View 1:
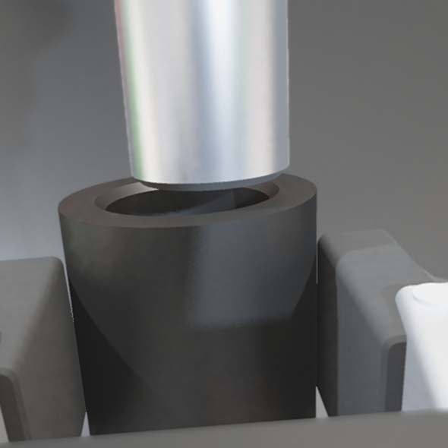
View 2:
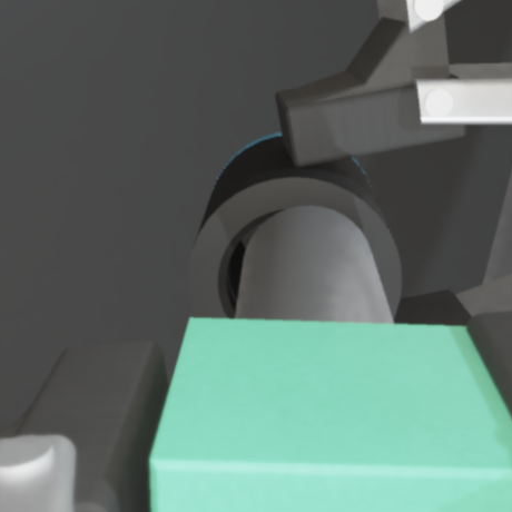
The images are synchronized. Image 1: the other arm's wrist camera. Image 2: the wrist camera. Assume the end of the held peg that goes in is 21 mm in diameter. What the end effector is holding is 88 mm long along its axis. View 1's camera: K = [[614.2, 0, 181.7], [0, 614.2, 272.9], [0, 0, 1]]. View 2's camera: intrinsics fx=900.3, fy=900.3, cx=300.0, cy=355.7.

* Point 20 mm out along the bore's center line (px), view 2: [296, 327]
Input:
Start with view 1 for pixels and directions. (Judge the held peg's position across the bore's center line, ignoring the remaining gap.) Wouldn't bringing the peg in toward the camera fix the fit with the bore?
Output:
No
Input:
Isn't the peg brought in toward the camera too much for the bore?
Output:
Yes
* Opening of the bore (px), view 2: [294, 284]
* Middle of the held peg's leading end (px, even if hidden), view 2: [308, 267]
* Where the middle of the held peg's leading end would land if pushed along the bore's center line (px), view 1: [211, 195]
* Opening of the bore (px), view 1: [186, 193]
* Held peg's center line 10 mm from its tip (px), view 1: [205, 98]
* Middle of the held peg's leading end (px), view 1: [210, 175]
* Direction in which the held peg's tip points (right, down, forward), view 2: [-0.02, -0.39, 0.92]
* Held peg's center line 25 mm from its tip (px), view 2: [312, 322]
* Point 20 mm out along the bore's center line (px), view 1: [175, 40]
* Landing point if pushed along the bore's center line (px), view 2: [307, 262]
